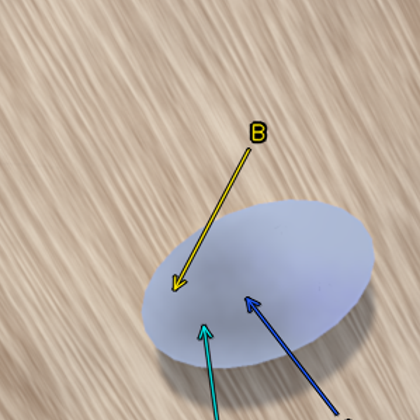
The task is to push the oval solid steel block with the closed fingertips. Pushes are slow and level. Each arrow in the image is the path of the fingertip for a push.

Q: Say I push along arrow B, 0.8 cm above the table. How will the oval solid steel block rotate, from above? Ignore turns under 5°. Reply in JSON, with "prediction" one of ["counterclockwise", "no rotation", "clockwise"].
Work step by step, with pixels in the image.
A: The push goes from (248, 149) to (174, 289).
In the image, it goes mostly down.
The center of mass is at (255, 284).
The push's line passes left of the center of mass.
Pushing down, left of the center of mass, turns it counterclockwise.
Answer: {"prediction": "counterclockwise"}
